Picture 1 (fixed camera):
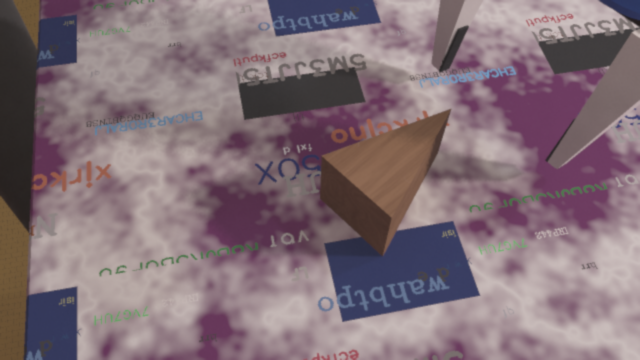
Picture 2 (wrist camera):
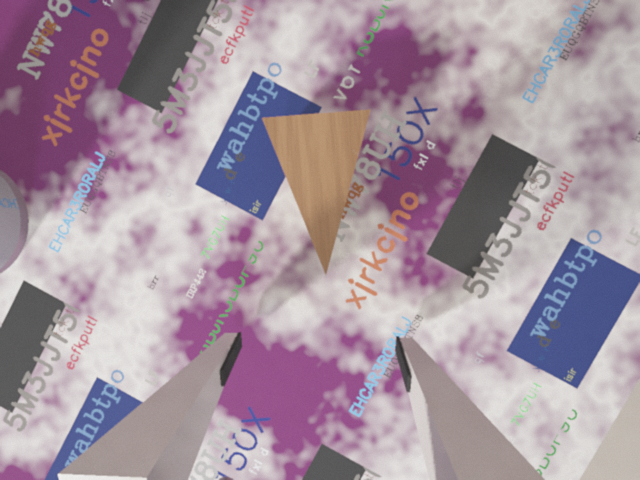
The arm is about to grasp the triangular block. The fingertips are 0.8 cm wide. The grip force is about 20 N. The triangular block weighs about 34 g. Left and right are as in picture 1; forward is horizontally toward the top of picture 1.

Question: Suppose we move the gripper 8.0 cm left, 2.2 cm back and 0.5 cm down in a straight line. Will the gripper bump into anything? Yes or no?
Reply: Yes
